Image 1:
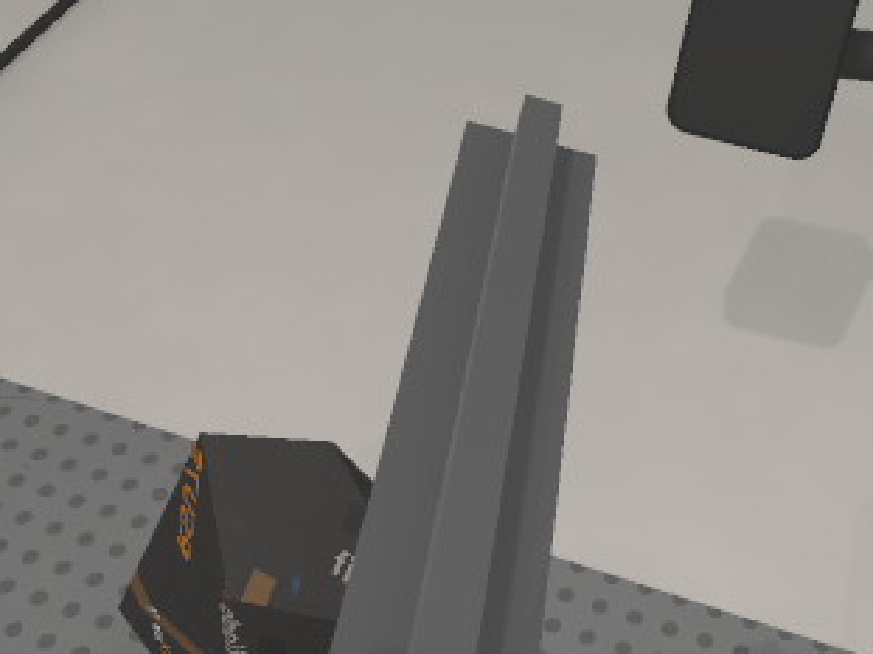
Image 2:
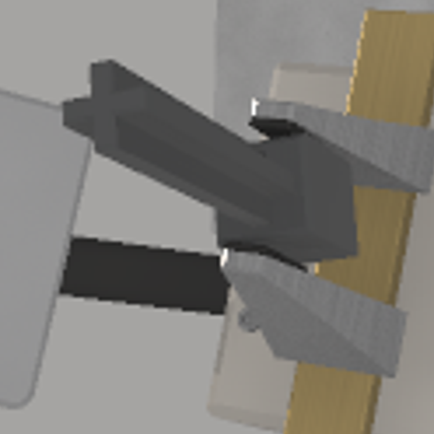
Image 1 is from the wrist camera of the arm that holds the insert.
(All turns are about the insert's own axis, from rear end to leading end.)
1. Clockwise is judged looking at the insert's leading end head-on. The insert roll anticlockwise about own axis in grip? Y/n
Yes
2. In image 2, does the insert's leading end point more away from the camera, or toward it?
Toward
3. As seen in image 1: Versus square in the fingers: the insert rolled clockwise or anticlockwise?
Clockwise
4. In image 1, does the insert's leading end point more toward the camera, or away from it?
Away
